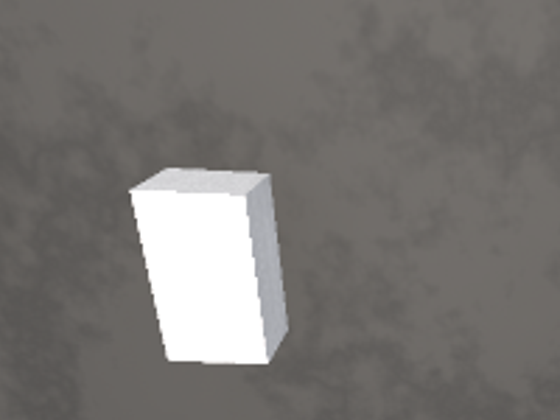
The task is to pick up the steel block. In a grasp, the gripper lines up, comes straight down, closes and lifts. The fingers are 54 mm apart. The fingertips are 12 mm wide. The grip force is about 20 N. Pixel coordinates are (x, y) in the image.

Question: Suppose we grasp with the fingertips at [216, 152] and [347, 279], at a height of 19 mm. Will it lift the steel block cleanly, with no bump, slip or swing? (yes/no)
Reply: no
